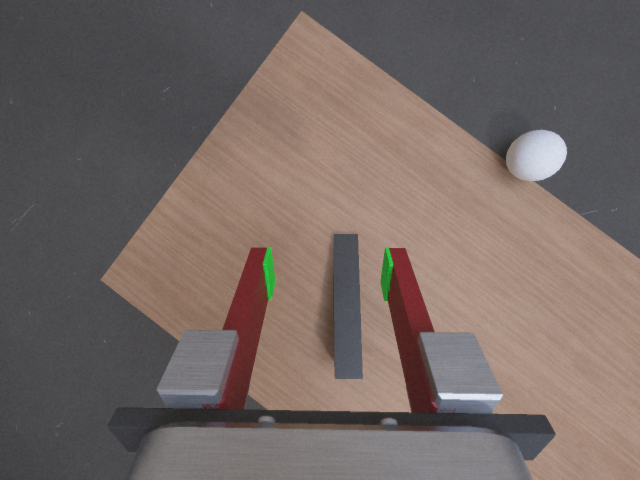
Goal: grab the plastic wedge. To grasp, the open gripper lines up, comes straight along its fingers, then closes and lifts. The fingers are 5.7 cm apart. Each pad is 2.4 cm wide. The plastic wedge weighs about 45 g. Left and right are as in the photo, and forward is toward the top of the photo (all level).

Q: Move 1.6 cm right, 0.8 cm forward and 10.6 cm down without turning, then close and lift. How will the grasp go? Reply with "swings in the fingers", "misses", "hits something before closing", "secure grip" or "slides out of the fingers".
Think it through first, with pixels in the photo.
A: Open fingertips: (313, 246) and (379, 246)
Their height above the table: 1.5 cm
Way in: clear.
The fingers overlap it by 0.1 cm from their tips.
They meet a corner or a slope.
That's too steep for friction to hold.
Answer: slides out of the fingers

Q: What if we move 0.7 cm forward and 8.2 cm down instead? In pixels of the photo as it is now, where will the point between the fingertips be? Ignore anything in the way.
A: (327, 248)

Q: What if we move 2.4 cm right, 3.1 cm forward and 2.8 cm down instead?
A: (366, 211)

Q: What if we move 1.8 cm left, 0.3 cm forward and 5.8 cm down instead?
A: (302, 255)

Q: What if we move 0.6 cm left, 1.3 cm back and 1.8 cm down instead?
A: (317, 285)

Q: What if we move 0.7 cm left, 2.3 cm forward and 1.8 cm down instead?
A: (315, 223)

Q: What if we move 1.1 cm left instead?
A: (305, 264)

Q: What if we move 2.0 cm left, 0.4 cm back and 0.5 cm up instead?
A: (288, 272)

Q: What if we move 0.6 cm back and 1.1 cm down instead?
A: (327, 274)
